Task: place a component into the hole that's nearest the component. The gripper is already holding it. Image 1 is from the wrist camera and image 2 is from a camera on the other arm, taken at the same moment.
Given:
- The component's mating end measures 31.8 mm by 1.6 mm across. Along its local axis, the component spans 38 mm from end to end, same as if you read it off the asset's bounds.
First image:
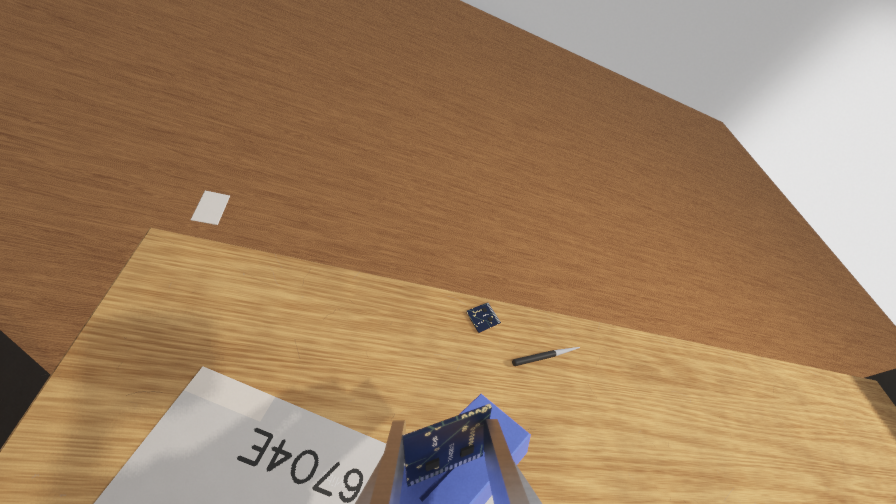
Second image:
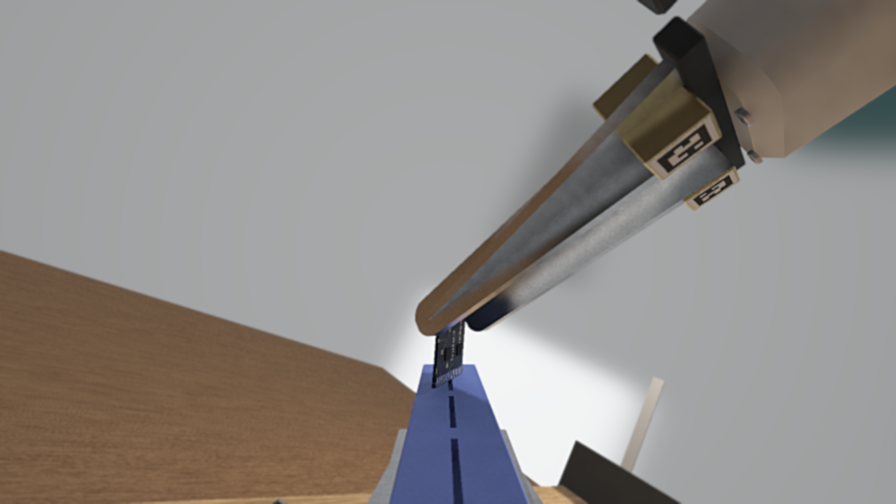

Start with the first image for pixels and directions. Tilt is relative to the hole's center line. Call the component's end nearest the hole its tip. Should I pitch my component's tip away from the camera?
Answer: No.
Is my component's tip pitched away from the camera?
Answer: Yes.
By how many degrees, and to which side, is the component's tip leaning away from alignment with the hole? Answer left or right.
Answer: 2 degrees, left
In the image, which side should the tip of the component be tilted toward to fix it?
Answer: Right
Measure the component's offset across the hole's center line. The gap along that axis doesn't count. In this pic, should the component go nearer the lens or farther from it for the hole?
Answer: Farther
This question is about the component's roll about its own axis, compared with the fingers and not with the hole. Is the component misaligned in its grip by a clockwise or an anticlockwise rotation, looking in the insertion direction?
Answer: Anticlockwise
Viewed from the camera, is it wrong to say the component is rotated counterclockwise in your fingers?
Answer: No
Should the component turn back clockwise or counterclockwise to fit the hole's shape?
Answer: counterclockwise
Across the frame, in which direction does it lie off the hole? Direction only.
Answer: left
